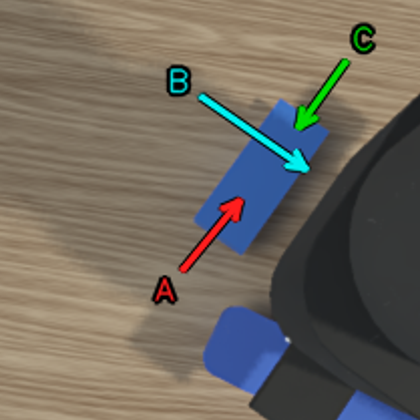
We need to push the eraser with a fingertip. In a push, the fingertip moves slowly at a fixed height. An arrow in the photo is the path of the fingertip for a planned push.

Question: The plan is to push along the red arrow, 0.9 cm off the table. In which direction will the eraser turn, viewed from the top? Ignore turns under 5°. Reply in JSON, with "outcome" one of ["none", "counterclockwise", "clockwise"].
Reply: {"outcome": "none"}
